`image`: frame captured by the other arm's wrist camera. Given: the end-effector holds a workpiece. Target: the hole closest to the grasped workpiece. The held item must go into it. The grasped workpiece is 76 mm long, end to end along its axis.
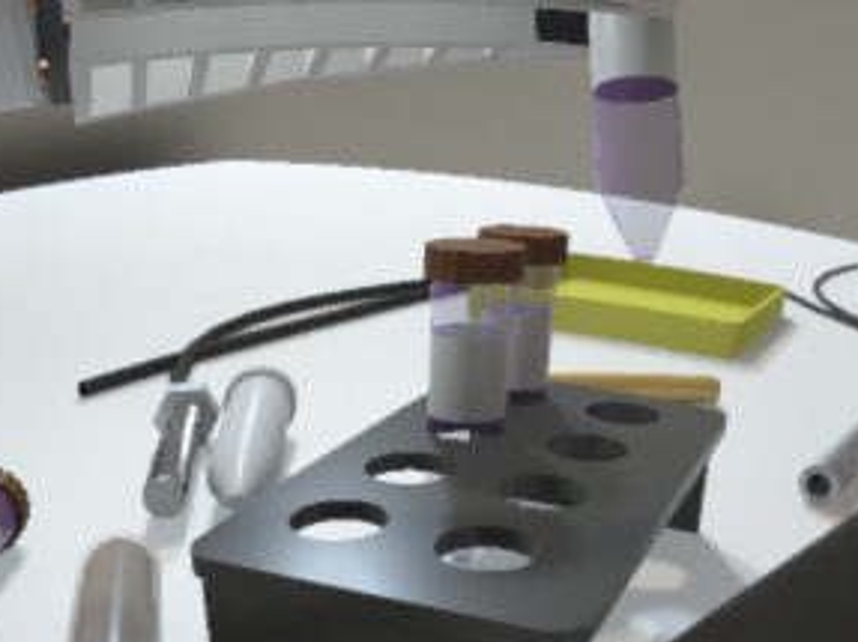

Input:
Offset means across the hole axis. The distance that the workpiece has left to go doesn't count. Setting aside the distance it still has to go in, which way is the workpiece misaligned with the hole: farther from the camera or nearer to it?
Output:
Nearer
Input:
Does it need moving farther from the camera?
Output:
Yes.
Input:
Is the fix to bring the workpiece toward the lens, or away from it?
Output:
Away from the lens, 4.4 mm.
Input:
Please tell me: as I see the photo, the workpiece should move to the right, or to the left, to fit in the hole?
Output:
To the left
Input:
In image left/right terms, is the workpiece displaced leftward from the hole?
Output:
No
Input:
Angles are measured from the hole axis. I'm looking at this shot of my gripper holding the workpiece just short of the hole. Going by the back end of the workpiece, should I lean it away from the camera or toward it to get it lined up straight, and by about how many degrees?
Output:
Toward the camera, 20°
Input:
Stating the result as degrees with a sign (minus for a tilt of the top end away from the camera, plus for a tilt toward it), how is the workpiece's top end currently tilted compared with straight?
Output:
-20°
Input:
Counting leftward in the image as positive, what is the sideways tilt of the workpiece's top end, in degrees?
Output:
9°
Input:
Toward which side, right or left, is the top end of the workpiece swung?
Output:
left
